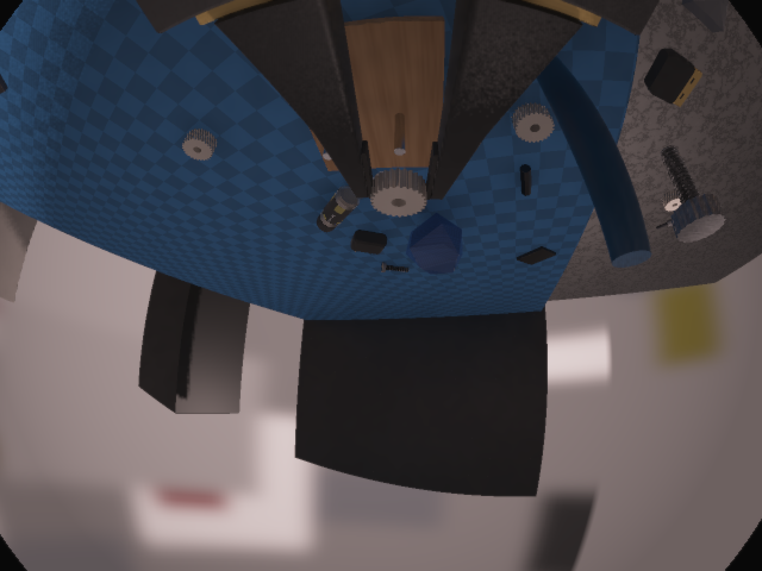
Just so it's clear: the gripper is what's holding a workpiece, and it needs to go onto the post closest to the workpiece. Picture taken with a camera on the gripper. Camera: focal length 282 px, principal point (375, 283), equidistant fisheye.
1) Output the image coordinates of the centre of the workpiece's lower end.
(399, 185)

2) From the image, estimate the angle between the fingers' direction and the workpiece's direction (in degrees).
86°

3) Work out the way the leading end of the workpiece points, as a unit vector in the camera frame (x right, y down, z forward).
[0.06, -0.96, 0.29]

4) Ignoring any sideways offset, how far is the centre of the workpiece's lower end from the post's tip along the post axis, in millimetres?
24 mm

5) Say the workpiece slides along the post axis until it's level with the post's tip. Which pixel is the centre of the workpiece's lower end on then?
(399, 151)

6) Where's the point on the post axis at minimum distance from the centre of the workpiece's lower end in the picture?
(399, 185)

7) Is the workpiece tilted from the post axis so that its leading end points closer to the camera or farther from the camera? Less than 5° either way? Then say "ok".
ok
